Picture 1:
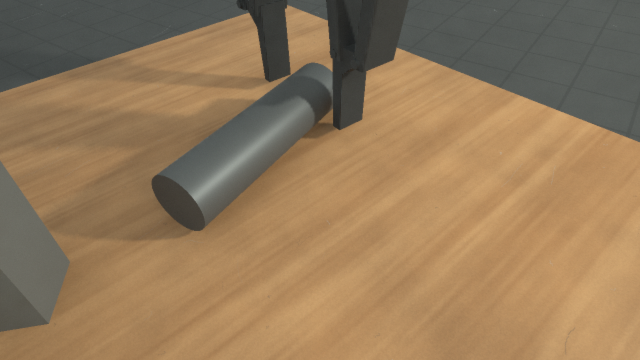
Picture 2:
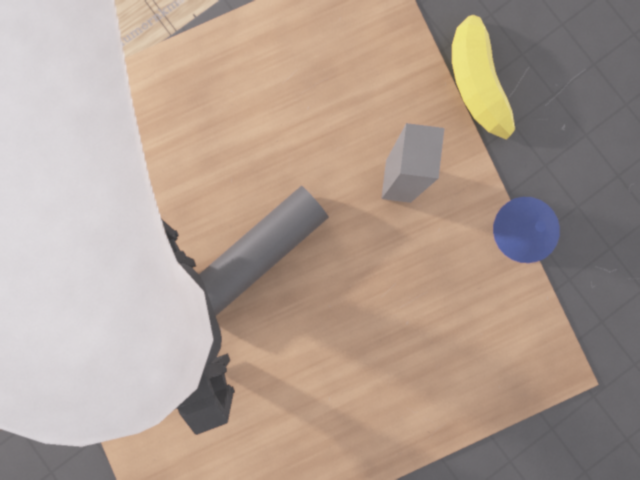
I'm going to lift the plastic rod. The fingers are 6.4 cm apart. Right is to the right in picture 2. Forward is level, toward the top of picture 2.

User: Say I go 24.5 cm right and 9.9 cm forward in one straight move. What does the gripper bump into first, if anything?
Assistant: The plastic rod
